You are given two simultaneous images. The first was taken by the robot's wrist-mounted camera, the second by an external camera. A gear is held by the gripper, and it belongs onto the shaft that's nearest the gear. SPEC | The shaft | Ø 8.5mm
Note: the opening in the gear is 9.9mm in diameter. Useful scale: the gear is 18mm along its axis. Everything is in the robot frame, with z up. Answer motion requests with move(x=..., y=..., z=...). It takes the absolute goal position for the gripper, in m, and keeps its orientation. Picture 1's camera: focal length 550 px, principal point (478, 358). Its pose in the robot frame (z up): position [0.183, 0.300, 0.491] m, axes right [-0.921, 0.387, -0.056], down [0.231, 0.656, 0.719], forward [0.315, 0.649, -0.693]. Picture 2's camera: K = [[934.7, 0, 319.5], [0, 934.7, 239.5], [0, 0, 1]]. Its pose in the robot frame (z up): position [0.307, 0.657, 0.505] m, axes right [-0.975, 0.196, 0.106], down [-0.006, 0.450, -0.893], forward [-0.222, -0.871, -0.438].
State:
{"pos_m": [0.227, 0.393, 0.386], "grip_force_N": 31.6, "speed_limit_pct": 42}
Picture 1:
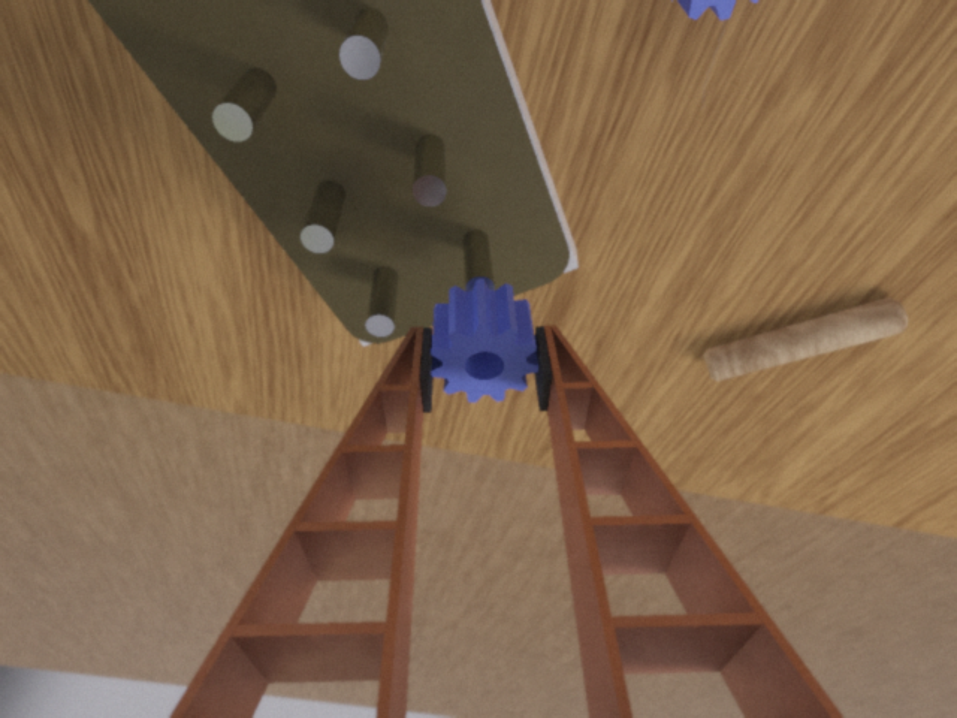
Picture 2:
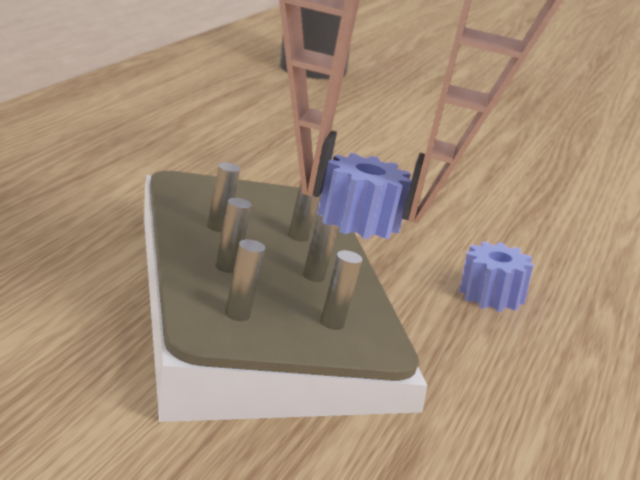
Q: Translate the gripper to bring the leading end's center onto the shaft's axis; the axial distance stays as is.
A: move(x=0.227, y=0.392, z=0.386)
